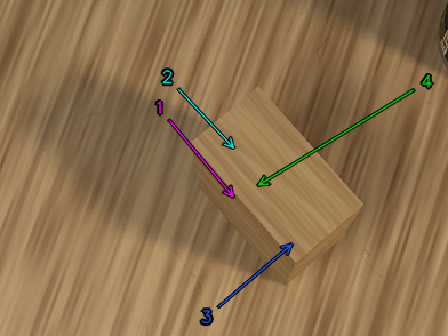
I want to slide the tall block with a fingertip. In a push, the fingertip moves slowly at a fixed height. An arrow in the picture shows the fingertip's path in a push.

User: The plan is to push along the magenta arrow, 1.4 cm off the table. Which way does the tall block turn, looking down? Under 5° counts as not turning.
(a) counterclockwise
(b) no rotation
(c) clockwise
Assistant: a

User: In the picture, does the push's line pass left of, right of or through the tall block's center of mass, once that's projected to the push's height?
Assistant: Left of it

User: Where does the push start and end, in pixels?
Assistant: From [169, 120] to [232, 196]
